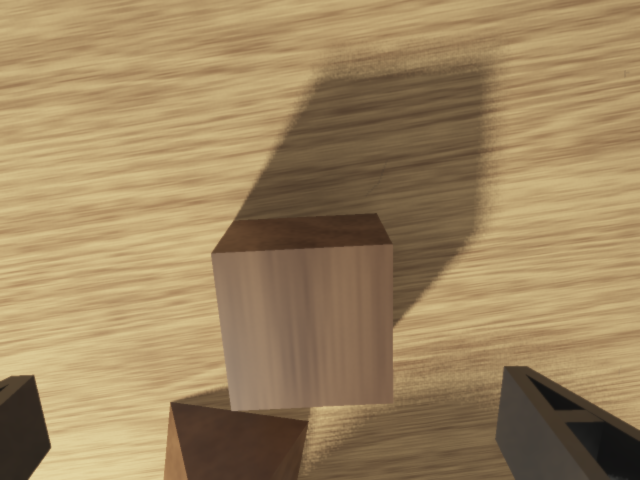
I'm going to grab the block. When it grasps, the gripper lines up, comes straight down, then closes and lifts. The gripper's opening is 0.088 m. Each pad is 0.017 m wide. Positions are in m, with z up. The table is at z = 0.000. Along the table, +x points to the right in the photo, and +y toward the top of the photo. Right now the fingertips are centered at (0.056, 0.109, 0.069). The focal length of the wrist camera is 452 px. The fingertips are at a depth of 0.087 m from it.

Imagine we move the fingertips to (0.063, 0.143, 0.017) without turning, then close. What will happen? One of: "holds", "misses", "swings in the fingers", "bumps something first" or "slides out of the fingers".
misses
